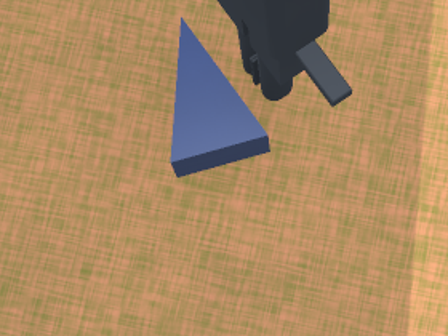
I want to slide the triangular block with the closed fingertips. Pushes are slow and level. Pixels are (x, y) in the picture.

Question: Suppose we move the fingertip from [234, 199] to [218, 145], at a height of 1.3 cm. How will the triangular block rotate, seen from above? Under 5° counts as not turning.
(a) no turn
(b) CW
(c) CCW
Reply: a
